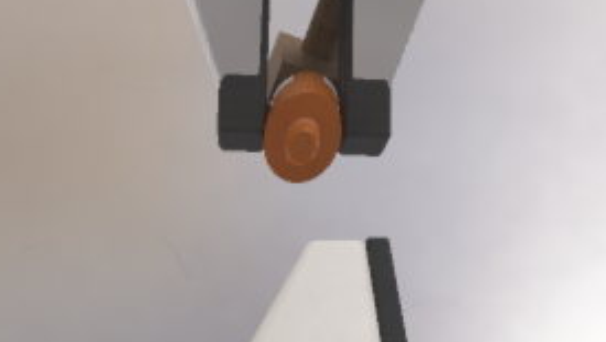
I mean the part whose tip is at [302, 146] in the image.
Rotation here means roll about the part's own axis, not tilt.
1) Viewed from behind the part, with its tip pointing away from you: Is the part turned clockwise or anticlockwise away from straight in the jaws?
Anticlockwise

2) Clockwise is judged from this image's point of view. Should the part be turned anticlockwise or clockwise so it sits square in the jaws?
Anticlockwise

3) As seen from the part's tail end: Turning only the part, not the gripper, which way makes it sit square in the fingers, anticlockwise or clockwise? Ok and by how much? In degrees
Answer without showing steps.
17.7 degrees clockwise

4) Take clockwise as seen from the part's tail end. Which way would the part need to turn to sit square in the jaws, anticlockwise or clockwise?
Clockwise
